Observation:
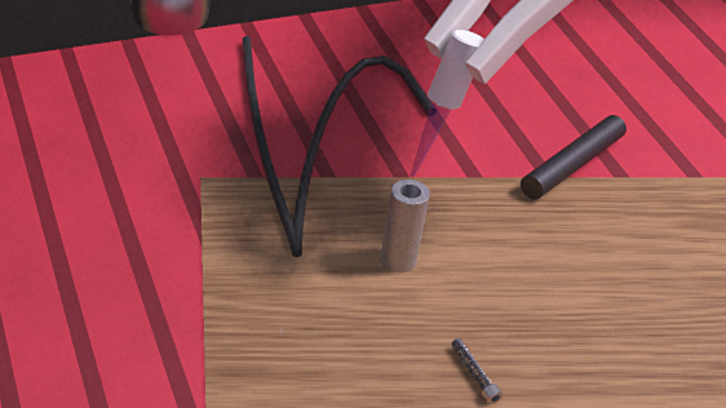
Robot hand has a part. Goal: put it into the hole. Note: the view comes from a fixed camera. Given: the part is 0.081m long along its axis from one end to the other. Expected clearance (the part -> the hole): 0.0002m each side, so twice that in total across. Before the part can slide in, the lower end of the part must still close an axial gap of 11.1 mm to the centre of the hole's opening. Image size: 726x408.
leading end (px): (412, 175)
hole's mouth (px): (410, 191)
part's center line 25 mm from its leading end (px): (429, 135)
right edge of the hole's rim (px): (421, 193)
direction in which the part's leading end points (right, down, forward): [-0.24, 0.80, 0.54]
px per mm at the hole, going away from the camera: 1.2
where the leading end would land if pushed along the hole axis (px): (409, 191)
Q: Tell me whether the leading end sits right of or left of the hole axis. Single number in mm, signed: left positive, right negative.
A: 0.6
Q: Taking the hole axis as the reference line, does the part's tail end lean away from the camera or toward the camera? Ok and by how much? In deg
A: away, 15°
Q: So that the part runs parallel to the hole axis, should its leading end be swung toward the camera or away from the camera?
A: away
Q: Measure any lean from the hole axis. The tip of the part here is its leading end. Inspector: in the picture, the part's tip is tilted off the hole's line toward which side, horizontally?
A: Left
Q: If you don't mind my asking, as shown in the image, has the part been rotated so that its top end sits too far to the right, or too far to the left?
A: Its top end sits 11° too far to the right.
